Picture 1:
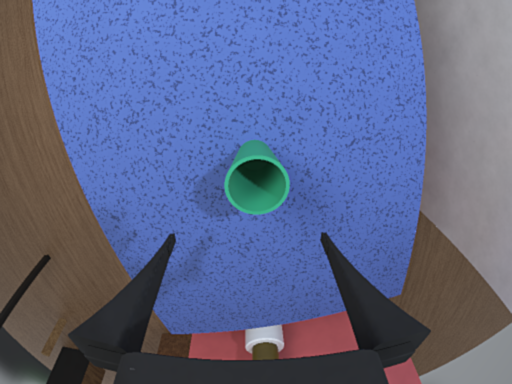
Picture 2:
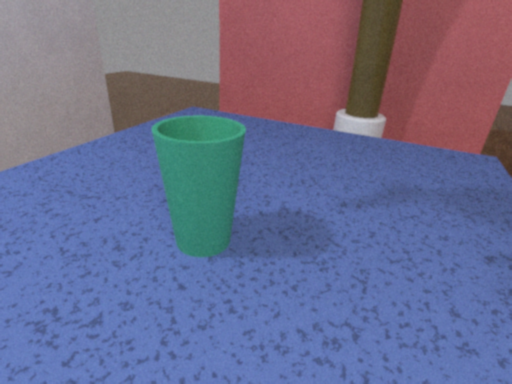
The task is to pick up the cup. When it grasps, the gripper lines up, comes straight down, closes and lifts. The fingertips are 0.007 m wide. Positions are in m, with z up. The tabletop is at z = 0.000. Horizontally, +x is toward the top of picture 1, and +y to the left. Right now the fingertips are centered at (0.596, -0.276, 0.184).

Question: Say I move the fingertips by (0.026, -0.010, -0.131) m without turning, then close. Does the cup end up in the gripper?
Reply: No.

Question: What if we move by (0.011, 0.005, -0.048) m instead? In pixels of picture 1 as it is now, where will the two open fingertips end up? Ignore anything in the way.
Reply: (181, 188) and (300, 188)

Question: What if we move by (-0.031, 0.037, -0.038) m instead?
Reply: (151, 238) and (260, 240)

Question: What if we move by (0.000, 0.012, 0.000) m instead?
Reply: (157, 236) and (301, 236)

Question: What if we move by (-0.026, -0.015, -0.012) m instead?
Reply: (205, 256) and (330, 253)
